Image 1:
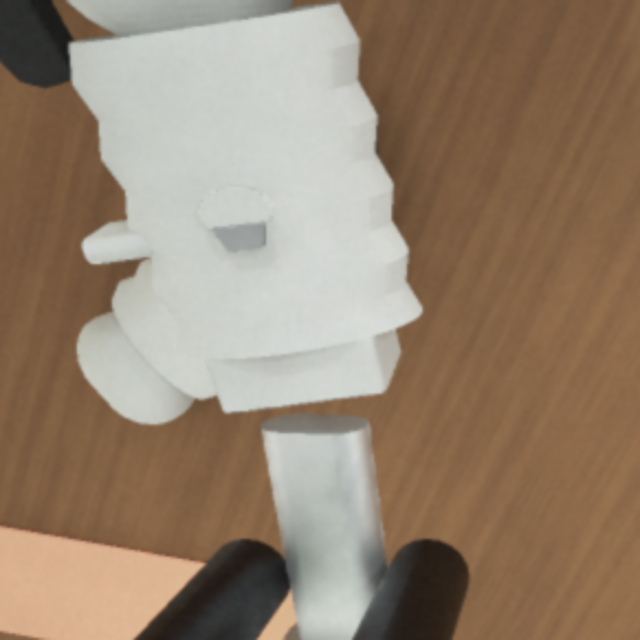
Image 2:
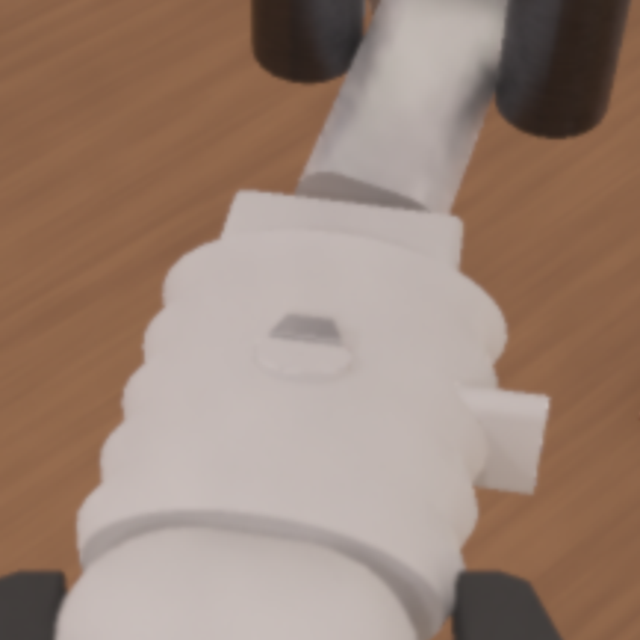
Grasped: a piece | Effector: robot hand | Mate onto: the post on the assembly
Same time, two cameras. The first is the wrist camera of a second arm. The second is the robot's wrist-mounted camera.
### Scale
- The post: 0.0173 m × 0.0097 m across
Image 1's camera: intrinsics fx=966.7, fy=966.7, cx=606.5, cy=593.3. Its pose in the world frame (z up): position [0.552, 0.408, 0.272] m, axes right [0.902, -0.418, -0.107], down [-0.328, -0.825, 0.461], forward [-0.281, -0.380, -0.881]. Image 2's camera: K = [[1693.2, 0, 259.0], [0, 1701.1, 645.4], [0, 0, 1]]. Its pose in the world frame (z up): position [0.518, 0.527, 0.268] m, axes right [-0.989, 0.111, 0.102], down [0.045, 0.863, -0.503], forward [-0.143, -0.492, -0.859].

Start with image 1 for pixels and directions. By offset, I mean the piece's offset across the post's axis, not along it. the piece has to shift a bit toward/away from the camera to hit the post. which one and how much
toward, 2 mm
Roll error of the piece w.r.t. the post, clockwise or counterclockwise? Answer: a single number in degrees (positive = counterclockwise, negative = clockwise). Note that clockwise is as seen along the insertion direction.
10
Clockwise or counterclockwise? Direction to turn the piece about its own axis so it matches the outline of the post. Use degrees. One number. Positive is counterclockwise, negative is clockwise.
-10
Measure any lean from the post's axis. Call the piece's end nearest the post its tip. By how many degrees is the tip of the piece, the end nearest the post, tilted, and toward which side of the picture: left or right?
8° to the right
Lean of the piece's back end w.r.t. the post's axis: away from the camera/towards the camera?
Towards
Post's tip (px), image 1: (315, 423)
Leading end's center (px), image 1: (316, 381)
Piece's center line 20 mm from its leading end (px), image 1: (276, 253)
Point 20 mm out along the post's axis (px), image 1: (295, 295)
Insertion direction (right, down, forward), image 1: [0.01, 0.88, 0.47]
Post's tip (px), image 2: (366, 216)
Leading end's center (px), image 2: (345, 267)
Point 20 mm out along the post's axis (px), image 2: (315, 341)
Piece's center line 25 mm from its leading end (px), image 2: (306, 416)
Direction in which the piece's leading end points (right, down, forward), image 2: [0.20, -0.75, 0.63]
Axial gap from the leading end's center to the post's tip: 0.6 cm
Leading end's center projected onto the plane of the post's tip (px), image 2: (361, 229)
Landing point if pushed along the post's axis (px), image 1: (321, 419)
